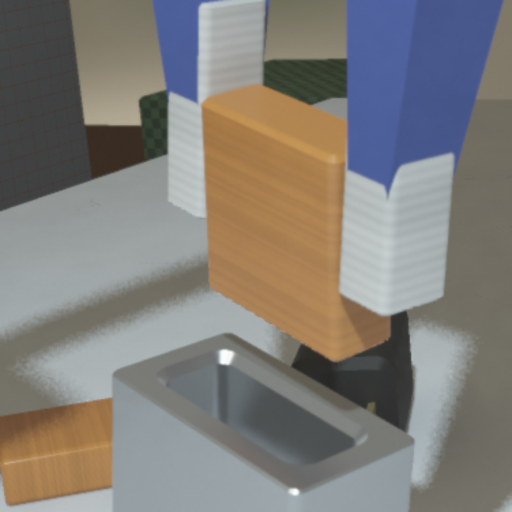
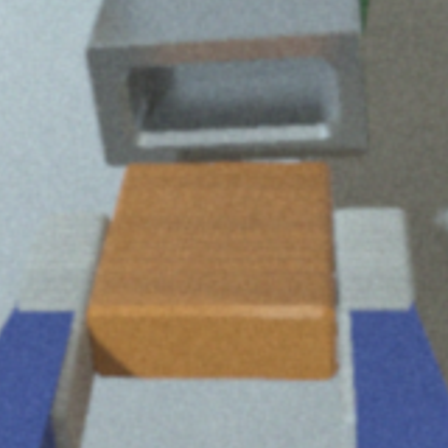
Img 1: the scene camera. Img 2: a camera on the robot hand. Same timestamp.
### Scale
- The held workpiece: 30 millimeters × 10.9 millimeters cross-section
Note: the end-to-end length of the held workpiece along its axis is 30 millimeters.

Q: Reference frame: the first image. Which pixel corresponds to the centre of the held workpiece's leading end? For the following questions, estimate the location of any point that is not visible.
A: (296, 314)
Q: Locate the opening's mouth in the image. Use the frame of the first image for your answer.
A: (259, 403)
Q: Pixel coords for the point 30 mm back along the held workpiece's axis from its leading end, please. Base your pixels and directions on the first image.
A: (293, 119)
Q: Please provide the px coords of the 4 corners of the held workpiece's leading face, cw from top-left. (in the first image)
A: (213, 289), (262, 271), (386, 341), (335, 362)
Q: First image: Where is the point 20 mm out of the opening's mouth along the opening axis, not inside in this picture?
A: (264, 277)
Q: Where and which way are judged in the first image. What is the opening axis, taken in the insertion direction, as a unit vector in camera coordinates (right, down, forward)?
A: [-0.05, 0.92, 0.38]
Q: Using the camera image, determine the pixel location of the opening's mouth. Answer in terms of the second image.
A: (227, 102)
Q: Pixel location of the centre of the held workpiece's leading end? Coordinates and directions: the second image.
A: (229, 191)
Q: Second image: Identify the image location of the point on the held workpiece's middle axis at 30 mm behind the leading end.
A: (211, 345)
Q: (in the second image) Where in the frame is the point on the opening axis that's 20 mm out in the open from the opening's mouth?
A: (217, 191)
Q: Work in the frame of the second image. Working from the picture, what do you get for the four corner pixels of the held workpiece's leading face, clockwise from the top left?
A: (130, 165), (325, 163), (327, 218), (135, 218)
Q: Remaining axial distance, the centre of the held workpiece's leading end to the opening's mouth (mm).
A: 12.2 mm
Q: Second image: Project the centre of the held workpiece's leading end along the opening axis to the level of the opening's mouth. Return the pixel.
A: (234, 138)
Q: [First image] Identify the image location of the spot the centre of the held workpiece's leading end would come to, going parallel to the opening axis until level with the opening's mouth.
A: (292, 389)
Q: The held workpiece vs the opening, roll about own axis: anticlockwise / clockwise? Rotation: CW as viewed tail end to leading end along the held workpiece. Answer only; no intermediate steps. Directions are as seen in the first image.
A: clockwise
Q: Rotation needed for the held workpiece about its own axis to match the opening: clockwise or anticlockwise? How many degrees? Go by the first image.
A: anticlockwise, 3 degrees
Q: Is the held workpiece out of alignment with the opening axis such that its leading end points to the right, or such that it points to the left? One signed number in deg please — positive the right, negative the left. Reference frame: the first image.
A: 4
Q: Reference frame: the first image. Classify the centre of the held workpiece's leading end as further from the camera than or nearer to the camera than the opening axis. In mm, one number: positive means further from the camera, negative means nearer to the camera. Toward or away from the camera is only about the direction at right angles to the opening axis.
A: 4.7
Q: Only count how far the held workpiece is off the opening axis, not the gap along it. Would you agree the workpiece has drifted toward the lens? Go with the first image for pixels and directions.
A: No
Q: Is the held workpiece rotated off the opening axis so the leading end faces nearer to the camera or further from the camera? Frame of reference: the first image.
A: further
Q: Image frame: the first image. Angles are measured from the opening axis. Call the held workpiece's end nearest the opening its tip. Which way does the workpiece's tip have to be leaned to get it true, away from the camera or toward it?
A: Toward
